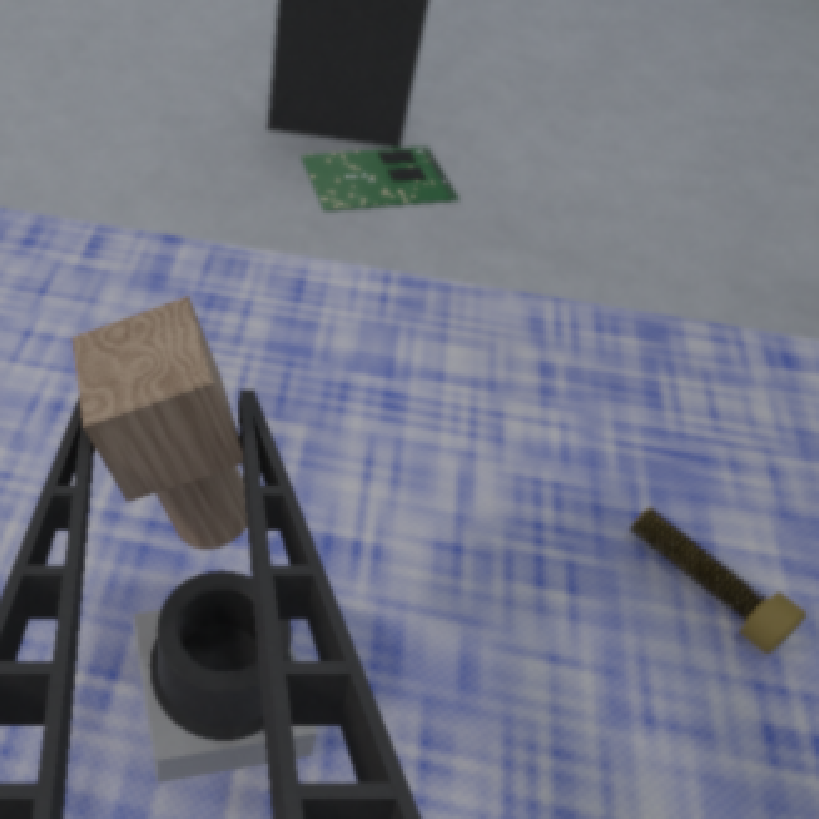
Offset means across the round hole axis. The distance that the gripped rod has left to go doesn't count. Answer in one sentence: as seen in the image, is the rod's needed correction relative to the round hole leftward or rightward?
Its needed correction is rightward.
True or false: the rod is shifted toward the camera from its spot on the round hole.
False
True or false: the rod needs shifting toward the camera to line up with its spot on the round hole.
True
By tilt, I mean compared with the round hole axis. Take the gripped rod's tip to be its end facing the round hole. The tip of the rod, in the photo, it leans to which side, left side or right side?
right
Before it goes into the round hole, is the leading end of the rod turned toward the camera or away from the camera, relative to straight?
away
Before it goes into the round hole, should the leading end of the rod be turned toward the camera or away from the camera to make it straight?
toward
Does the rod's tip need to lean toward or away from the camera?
It needs to lean toward the camera.
